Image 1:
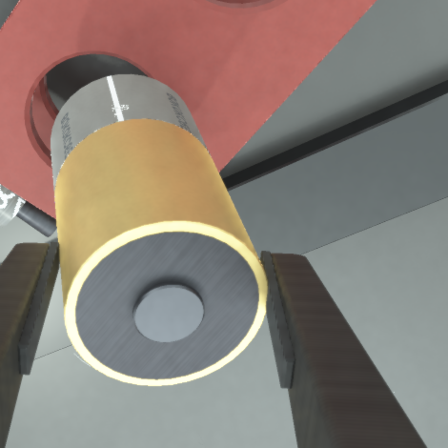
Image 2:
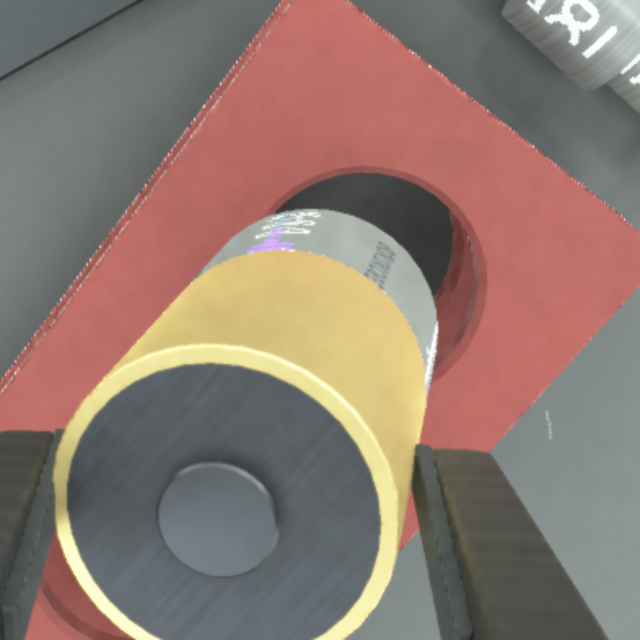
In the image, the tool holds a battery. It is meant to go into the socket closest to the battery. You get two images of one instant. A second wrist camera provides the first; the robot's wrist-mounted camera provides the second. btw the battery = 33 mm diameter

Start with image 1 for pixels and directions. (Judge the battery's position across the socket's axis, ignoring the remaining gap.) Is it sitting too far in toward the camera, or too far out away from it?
Too far in toward the camera

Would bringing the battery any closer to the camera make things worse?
Yes

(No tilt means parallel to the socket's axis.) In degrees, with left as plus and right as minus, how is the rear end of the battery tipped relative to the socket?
-10°

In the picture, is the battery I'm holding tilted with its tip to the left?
Yes

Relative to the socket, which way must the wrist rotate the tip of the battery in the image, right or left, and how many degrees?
Right, 10 degrees

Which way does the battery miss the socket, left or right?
right

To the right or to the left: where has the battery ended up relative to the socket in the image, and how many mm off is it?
To the right, 7 mm
